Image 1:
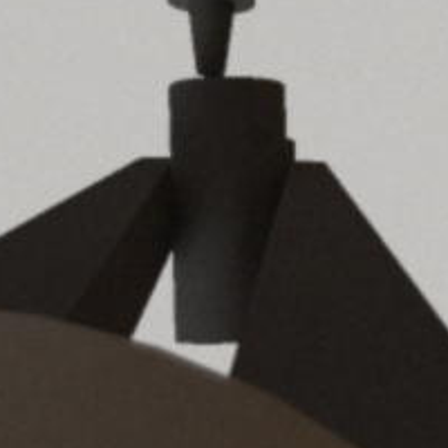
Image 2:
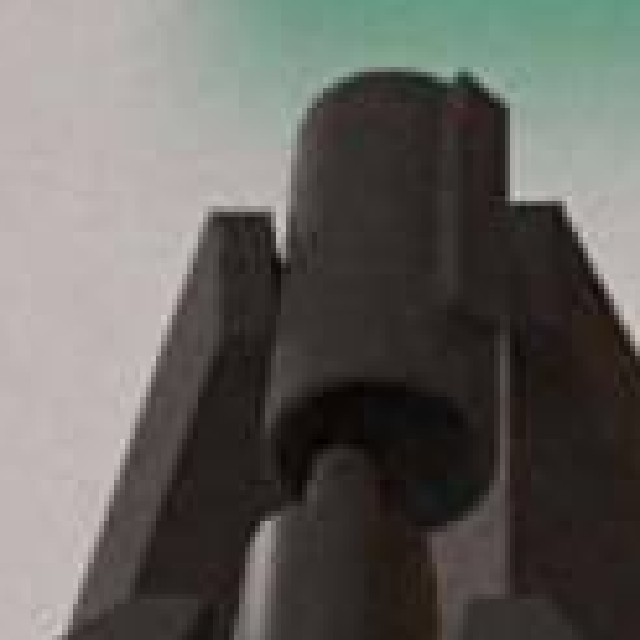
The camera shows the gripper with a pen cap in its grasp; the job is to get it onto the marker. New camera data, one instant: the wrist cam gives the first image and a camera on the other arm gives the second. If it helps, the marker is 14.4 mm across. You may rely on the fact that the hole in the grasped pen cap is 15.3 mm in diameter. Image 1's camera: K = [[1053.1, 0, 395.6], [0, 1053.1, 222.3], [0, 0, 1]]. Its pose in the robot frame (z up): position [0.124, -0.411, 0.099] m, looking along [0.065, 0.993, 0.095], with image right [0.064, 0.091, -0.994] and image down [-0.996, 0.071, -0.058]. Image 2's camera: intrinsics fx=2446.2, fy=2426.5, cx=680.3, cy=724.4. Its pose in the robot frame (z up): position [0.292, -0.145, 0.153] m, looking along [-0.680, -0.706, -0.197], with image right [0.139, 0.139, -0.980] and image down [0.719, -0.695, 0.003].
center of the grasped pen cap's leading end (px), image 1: (227, 85)
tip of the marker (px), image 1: (210, 73)
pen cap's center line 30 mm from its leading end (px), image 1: (232, 287)
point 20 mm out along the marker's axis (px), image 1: (209, 207)
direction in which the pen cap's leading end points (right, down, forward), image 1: [-0.03, -1.00, 0.02]
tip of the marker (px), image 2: (344, 469)
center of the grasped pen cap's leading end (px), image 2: (381, 460)
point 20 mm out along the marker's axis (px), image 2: (350, 305)
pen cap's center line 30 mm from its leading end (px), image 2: (395, 211)
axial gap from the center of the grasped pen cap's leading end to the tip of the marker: 1.8 mm
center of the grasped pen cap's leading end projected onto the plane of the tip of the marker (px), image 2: (380, 476)
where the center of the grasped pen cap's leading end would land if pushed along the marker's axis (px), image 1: (227, 72)
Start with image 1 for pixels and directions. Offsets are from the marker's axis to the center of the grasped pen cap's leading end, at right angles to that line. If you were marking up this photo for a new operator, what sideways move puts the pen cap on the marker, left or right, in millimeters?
Left, 2.4 mm
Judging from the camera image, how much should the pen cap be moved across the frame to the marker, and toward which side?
2.4 mm toward the left
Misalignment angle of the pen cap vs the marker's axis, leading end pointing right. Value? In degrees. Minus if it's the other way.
-2
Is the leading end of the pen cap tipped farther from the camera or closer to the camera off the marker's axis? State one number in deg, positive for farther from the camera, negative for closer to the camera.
-3
